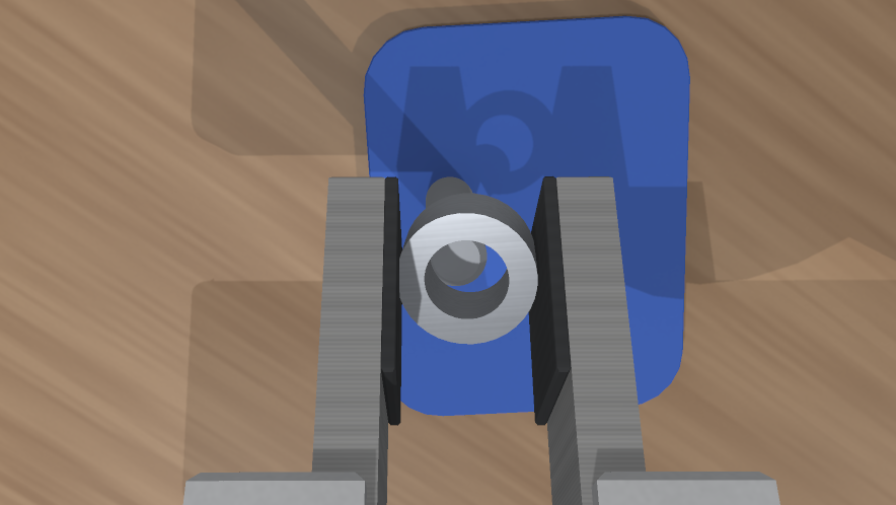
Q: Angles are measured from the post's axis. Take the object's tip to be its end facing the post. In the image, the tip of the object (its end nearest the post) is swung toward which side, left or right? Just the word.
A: right

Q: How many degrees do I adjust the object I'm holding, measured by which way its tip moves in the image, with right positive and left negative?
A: -6°

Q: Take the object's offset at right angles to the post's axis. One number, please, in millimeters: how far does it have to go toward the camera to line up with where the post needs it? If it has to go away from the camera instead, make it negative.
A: -2 mm

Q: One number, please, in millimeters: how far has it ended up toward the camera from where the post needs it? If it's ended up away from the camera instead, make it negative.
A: +2 mm

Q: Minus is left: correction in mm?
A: -2 mm

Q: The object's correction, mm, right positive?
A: -2 mm

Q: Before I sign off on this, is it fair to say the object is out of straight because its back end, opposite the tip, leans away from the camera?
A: Yes

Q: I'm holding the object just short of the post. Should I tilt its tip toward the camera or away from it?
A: Away from the camera.

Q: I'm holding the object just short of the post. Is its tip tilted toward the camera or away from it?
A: Toward the camera.
